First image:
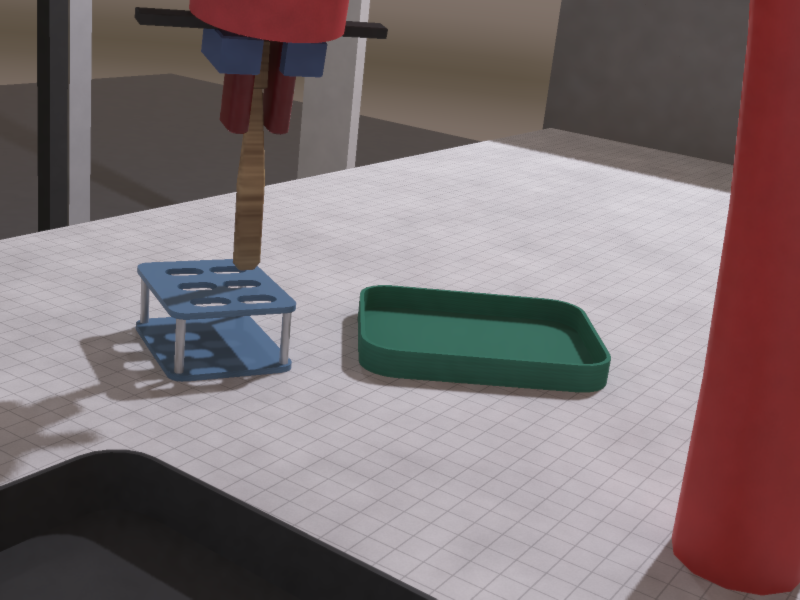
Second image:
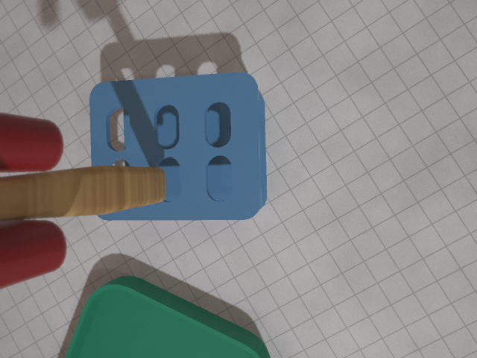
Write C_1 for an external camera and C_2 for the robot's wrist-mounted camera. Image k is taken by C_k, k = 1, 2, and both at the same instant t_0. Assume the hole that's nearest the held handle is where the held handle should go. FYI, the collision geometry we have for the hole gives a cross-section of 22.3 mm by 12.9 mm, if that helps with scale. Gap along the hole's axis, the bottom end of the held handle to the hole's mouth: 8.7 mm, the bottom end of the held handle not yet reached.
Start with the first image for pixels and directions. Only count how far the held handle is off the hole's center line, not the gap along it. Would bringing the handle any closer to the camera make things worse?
No
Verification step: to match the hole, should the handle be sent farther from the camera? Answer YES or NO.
NO
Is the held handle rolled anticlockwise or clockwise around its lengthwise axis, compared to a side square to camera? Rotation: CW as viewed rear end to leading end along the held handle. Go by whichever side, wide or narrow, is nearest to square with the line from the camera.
Anticlockwise
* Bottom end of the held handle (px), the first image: [246, 269]
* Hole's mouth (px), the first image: [241, 283]
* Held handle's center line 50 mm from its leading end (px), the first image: [250, 182]
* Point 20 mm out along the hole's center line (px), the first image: [243, 250]
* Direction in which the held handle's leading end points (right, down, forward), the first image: [-0.10, 0.94, 0.33]
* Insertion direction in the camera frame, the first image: [-0.10, 0.94, 0.33]
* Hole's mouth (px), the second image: [168, 179]
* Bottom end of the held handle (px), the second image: [161, 184]
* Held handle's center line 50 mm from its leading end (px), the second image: [102, 189]
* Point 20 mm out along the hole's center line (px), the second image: [151, 180]
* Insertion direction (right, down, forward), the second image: [0.16, -0.01, 0.99]
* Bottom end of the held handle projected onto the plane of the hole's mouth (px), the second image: [168, 183]
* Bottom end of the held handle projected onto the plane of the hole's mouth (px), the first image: [245, 283]
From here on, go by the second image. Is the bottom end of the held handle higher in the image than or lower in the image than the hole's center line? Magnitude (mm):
Lower, 2 mm
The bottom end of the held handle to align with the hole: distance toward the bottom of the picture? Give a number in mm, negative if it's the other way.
-2
